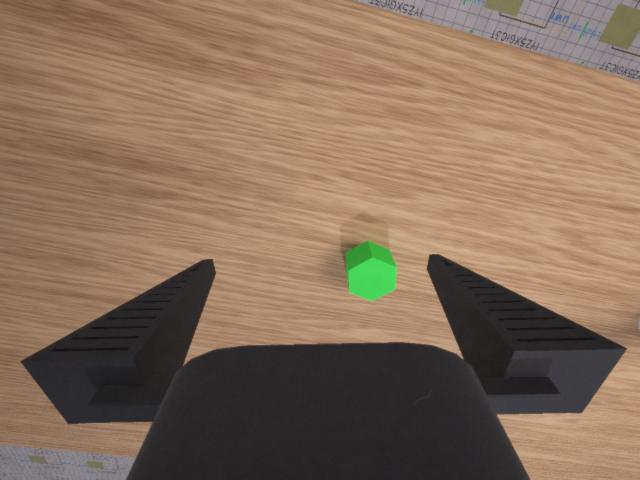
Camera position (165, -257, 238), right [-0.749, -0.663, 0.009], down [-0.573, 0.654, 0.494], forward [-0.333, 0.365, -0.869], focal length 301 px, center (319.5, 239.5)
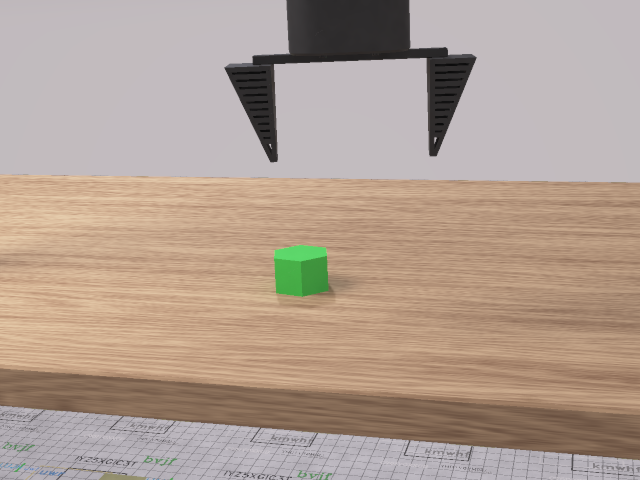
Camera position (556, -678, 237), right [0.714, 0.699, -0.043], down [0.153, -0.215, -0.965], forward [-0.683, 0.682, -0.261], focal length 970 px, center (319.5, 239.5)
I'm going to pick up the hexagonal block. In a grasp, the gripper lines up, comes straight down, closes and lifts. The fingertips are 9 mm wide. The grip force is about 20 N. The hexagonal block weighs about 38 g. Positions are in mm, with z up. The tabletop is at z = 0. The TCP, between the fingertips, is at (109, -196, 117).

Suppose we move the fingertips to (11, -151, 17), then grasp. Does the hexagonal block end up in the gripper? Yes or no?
No
